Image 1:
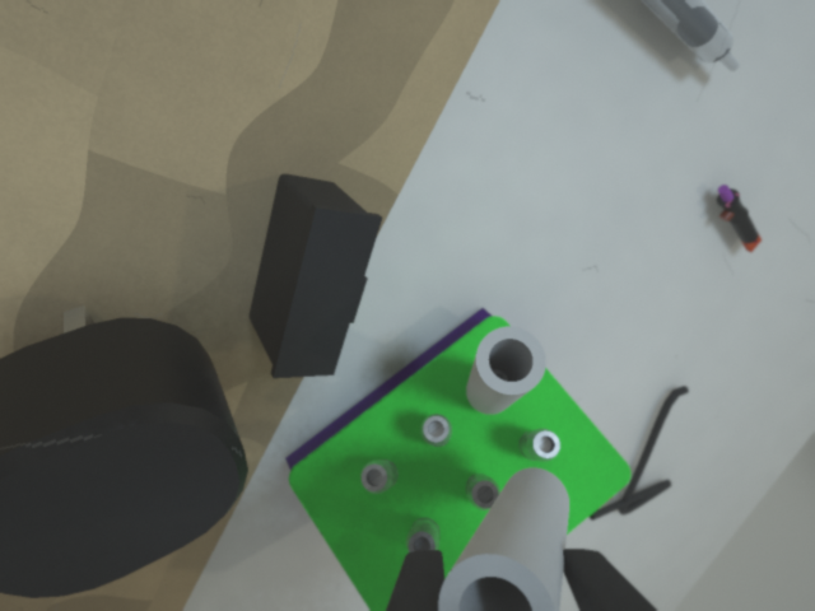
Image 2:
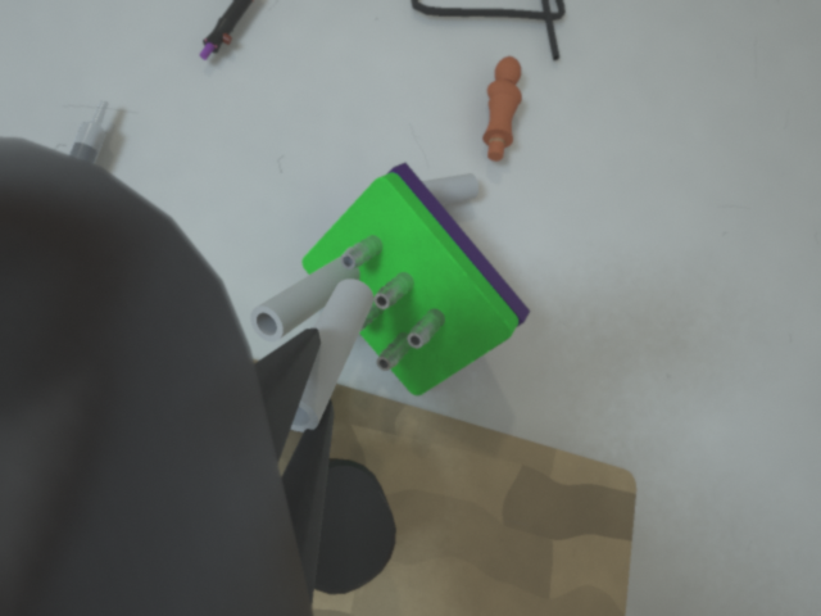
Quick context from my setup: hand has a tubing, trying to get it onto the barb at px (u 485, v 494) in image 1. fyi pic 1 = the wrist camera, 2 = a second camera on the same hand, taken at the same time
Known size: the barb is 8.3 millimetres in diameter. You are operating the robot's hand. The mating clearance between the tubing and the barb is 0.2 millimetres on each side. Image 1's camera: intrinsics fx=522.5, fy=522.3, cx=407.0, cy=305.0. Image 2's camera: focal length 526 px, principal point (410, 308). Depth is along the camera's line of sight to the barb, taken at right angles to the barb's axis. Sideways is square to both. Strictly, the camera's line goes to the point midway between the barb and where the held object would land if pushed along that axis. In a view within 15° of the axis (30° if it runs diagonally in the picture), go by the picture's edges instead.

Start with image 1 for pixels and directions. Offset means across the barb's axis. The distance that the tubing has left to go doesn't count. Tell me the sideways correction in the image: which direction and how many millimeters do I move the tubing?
Left, 9.4 mm
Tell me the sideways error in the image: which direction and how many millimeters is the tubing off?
Right, 9.4 mm
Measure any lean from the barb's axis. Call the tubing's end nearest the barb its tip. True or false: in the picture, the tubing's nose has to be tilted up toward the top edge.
False
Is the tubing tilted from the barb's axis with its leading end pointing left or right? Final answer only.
right
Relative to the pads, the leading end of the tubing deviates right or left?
right
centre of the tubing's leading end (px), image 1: (535, 500)
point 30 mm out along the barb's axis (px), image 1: (496, 506)
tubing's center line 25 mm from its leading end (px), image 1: (522, 537)
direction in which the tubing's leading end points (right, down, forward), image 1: [0.32, 0.10, 0.94]
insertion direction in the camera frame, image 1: [0.07, 0.27, 0.96]
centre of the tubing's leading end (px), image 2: (354, 294)
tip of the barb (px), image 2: (381, 301)
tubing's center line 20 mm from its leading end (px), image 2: (335, 332)
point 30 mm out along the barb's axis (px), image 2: (339, 336)
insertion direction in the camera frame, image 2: [0.41, -0.39, 0.82]
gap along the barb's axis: 17.0 mm
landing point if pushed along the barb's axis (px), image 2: (377, 277)
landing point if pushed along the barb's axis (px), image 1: (524, 494)
